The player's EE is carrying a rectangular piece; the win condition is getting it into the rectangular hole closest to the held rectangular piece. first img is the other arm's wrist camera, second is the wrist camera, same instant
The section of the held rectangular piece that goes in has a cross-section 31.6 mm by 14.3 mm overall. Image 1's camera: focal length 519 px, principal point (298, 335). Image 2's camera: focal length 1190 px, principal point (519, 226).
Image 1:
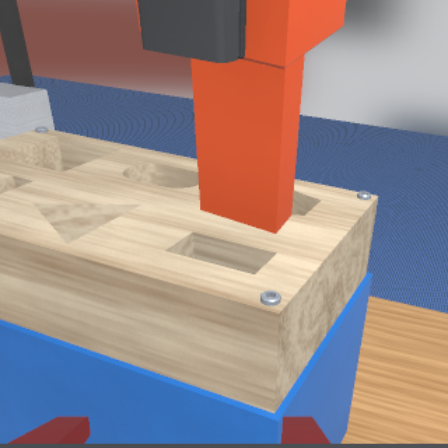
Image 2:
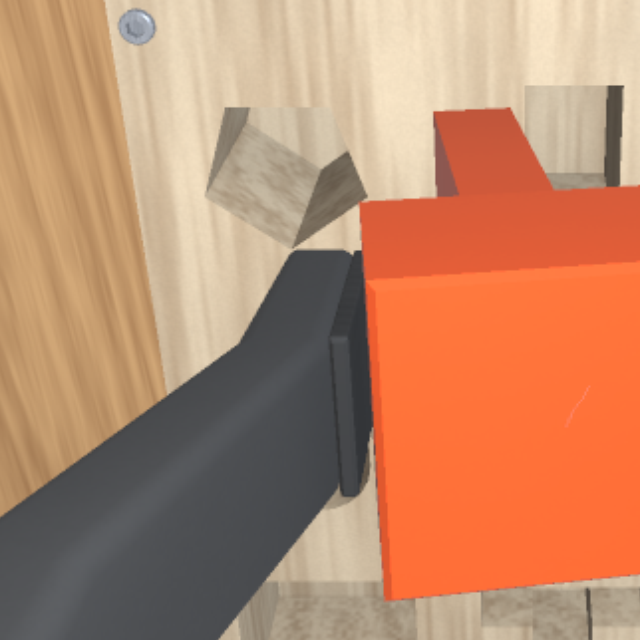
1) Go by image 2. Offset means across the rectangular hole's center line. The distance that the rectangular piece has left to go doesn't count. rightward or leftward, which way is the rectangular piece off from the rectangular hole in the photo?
leftward

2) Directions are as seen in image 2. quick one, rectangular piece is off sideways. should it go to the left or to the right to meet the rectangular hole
to the right

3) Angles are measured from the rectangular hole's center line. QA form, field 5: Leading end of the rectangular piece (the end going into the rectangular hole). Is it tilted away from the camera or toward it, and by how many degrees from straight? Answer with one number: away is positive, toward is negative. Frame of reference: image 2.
5°

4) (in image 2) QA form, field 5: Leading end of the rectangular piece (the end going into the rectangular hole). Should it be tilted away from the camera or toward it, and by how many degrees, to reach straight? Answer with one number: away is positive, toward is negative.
-5°

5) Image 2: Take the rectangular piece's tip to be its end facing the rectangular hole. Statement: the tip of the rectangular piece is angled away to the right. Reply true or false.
false

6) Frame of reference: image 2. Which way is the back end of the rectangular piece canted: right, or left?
It's canted right.

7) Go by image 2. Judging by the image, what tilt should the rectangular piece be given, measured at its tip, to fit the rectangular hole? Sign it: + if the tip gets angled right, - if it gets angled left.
9°
